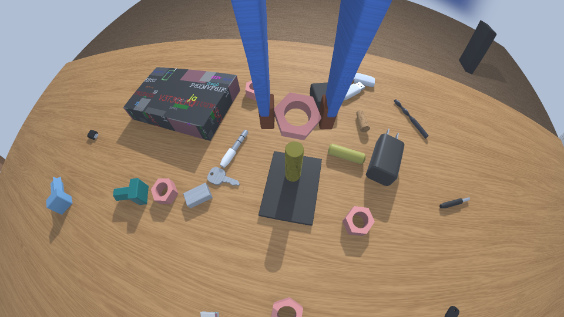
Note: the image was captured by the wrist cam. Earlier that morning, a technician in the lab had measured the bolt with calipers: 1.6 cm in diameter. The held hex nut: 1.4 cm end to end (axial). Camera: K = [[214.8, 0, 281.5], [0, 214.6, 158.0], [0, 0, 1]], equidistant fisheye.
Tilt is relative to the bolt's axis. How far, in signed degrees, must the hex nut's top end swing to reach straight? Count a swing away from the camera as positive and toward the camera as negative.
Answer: +21°
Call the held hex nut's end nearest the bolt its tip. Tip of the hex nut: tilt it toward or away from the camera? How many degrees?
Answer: Toward, 21°
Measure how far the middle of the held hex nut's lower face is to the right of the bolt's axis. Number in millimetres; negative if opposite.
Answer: 0.0
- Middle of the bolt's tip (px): [294, 149]
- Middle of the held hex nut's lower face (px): [296, 119]
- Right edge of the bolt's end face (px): [303, 149]
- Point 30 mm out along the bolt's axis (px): [295, 126]
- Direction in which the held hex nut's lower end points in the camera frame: [0.00, 0.12, 0.99]
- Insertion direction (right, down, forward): [0.02, 0.48, 0.88]
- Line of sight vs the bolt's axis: 31°
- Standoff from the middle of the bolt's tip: 37.6 mm
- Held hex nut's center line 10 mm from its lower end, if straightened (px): [296, 110]
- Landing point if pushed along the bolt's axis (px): [294, 148]
